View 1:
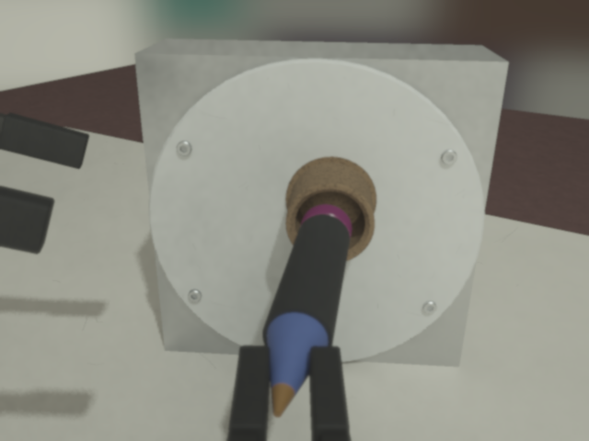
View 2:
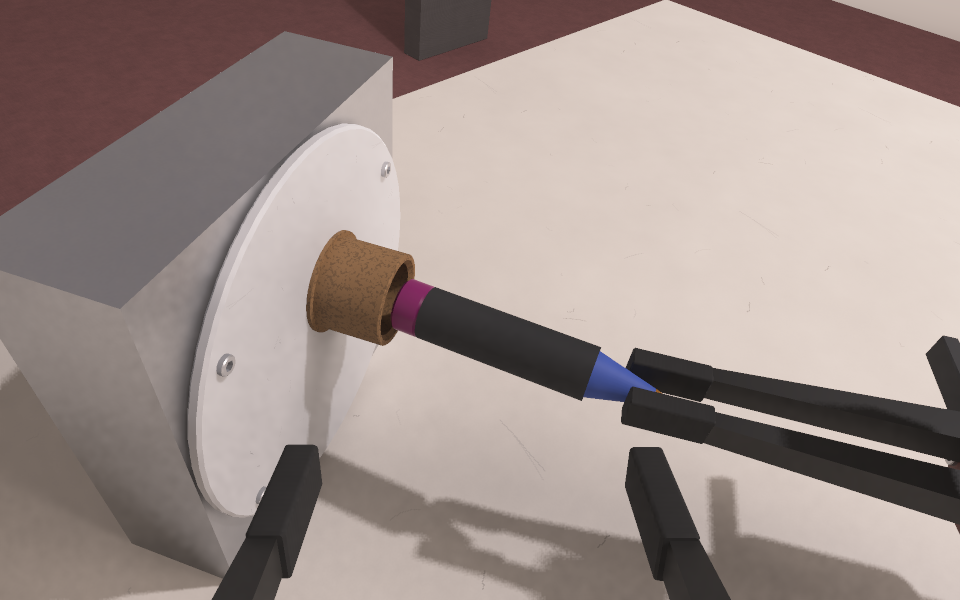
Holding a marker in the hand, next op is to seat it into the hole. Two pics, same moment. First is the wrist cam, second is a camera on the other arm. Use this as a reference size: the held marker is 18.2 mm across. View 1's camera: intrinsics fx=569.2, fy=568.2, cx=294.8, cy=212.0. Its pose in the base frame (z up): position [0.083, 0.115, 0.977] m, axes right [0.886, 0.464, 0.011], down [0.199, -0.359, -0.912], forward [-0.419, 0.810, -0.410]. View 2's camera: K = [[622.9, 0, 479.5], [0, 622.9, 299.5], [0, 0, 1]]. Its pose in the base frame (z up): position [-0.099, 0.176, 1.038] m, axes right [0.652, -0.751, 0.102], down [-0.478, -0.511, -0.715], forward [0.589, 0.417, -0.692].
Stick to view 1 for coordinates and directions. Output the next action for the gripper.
Swing the marker's rear end 5° right, pivoting on its leading end. Then push it straight in.
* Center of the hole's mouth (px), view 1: (330, 225)
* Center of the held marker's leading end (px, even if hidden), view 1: (326, 226)
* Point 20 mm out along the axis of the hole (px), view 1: (329, 251)
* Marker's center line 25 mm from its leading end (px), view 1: (318, 259)
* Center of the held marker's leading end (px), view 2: (402, 303)
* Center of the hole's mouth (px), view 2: (397, 300)
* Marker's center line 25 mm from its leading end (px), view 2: (469, 328)
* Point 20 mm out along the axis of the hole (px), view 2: (452, 316)
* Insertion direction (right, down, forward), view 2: [-0.95, -0.28, 0.15]
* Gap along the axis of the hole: 2 mm
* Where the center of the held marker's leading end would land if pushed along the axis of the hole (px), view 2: (396, 301)
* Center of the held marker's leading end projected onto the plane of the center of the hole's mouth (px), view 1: (326, 224)
